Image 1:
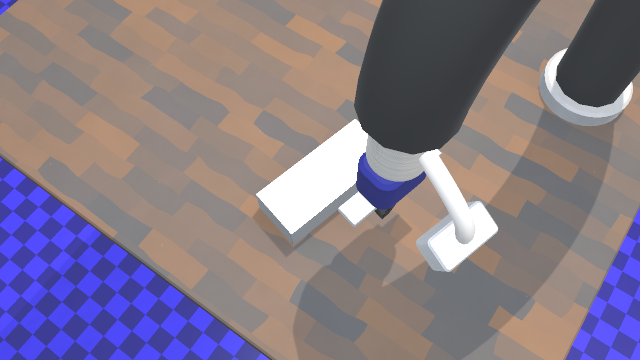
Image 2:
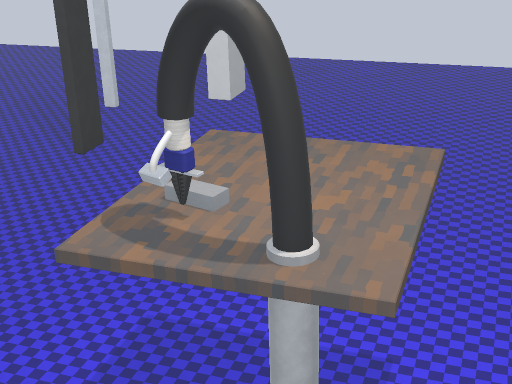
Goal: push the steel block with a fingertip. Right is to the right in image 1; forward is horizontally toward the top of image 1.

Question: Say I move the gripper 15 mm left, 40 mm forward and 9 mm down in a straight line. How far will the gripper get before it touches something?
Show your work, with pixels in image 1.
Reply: Path of the gripper's tip: (382, 213) to (364, 178)
Height above the table: 21 mm to 12 mm
After 35 mm, a finger hits the steel block at (364, 175).
Answer: About 35 mm
